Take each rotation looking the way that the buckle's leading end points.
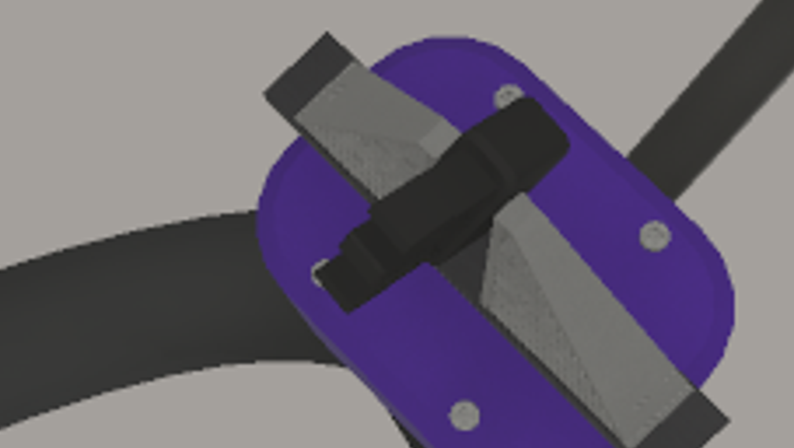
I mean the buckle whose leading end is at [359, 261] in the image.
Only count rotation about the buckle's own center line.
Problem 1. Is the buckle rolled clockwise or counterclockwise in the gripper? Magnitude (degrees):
6.7 deg counterclockwise
